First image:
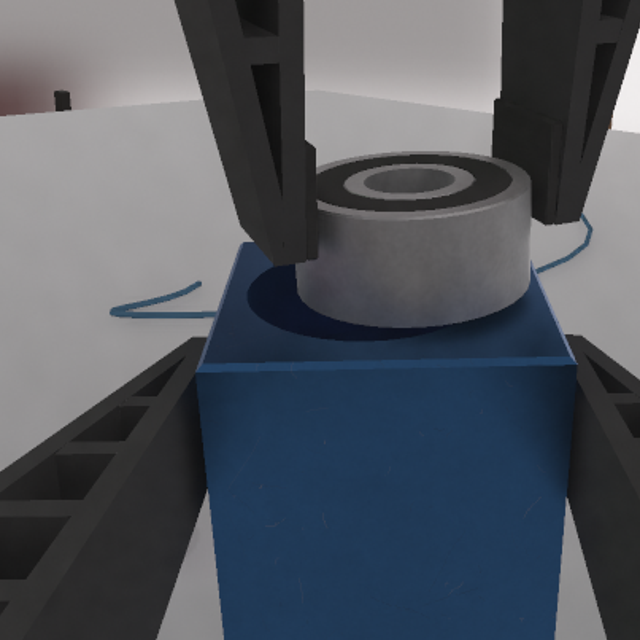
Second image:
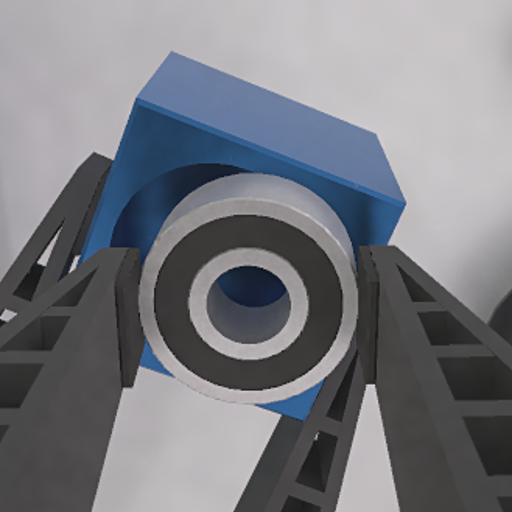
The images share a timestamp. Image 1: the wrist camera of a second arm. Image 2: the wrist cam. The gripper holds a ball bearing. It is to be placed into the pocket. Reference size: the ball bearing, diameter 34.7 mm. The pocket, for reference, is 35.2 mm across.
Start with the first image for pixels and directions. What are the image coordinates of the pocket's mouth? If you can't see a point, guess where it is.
[366, 289]
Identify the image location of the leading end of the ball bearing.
[413, 279]
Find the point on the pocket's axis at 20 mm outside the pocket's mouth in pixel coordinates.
[363, 157]
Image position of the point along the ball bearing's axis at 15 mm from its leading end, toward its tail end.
[409, 181]
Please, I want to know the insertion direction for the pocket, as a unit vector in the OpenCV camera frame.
[0.00, 0.91, 0.41]
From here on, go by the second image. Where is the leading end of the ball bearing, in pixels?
[254, 271]
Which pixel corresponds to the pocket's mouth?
[212, 262]
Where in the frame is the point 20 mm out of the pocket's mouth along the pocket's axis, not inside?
[203, 310]
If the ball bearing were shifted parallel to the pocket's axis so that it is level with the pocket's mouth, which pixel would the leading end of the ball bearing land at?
[254, 269]
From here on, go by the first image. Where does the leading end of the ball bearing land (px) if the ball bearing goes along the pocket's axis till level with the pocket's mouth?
[413, 284]
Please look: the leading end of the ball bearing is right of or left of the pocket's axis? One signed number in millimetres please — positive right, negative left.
7.1
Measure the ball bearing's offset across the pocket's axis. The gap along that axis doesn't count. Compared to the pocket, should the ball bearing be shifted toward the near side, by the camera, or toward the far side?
Toward the near side, 1.5 mm.
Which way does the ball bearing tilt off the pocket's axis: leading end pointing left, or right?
Right
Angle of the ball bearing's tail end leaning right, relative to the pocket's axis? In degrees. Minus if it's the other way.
-2
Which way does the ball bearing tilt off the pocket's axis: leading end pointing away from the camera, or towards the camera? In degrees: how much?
Towards, 1 degree
